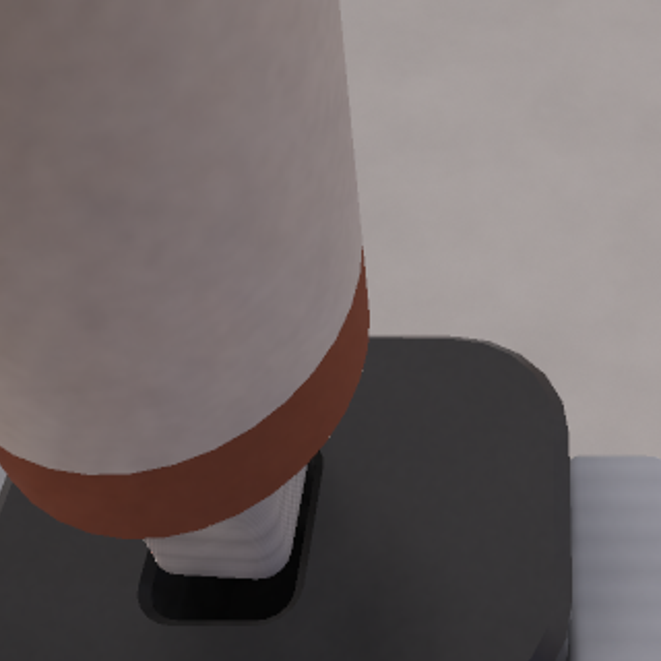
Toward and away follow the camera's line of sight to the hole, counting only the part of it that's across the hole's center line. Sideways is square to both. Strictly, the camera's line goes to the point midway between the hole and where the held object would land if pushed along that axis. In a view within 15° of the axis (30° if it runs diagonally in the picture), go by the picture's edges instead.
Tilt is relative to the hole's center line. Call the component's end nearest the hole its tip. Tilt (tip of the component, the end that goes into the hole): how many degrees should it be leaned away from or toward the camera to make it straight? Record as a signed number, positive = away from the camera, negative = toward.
-7°
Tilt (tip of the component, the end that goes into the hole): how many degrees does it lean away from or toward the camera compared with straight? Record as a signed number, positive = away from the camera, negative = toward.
7°
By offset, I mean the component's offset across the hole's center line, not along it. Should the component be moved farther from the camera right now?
No
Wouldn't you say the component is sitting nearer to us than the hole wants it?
No
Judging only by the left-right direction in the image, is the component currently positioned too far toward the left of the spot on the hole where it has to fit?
No
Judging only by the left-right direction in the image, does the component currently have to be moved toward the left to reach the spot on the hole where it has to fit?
Yes
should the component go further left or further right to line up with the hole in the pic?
further left
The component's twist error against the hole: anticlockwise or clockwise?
The twist error is clockwise.
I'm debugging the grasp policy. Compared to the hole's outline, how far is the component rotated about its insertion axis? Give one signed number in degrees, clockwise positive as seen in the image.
2°
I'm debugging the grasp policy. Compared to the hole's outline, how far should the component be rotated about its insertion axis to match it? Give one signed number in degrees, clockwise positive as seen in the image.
-2°
